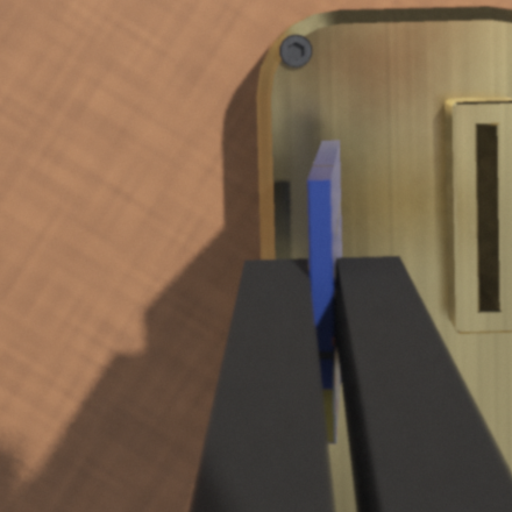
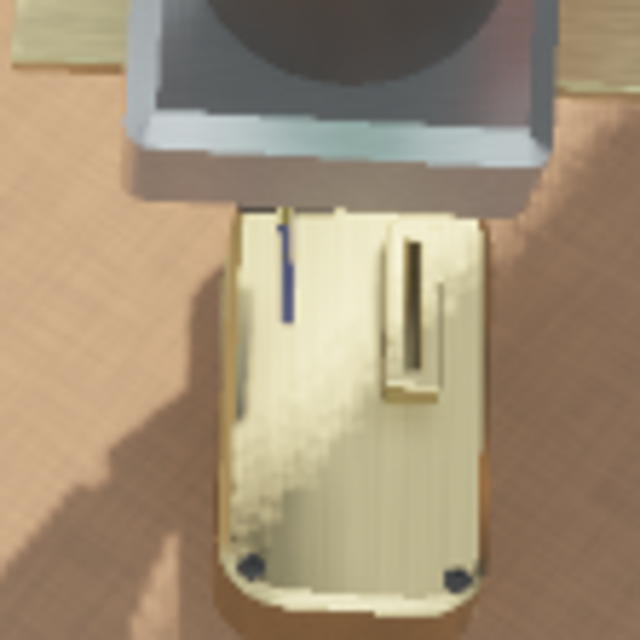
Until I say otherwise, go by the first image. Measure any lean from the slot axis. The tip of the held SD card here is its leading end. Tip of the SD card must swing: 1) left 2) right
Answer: 1
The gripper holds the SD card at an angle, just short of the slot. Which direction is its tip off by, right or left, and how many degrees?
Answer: Right, 6 degrees
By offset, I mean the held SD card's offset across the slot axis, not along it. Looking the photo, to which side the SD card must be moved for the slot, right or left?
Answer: Right
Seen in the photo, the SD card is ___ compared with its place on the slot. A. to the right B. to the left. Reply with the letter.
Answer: B
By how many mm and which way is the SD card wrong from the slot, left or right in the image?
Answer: 21.3 mm left
